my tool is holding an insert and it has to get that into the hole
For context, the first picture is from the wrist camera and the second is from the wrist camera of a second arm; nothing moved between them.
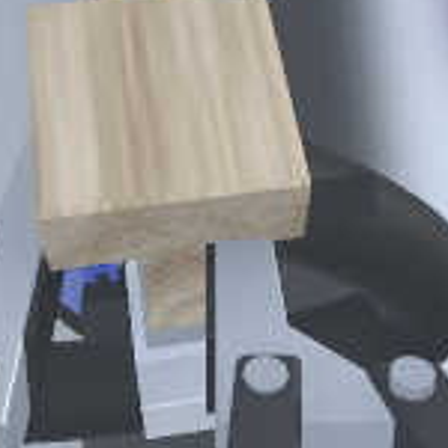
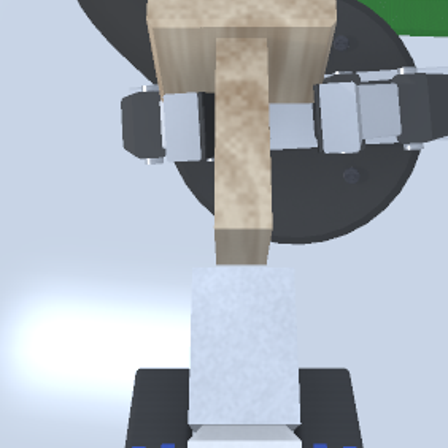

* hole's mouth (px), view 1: (170, 271)
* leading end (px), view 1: (169, 258)
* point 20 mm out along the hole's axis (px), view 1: (166, 214)
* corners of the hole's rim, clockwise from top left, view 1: (131, 209), (191, 201), (213, 339), (146, 349)
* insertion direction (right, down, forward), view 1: [0.00, 0.66, 0.76]
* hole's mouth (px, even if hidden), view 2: (241, 289)
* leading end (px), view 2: (242, 248)
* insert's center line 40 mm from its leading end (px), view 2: (240, 39)
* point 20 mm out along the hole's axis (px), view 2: (241, 171)
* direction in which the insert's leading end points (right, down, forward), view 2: [0.00, 0.86, -0.51]
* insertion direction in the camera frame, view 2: [0.00, 0.86, -0.51]
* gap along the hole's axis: 7 mm
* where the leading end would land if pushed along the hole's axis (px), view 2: (242, 290)
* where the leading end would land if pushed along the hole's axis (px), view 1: (170, 276)
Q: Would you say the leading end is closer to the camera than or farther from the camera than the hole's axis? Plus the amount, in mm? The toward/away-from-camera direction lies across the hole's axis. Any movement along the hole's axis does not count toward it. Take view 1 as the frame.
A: closer, 1 mm
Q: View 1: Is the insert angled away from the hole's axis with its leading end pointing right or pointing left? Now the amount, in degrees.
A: 0 deg
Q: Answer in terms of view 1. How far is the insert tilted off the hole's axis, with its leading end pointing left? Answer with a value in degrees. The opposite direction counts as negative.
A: 0
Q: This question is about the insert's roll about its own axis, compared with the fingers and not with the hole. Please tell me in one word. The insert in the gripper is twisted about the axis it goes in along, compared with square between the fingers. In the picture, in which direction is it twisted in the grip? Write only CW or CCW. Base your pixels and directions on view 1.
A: CCW
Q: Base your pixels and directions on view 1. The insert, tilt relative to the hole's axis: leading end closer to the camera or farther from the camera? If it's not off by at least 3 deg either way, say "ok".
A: ok
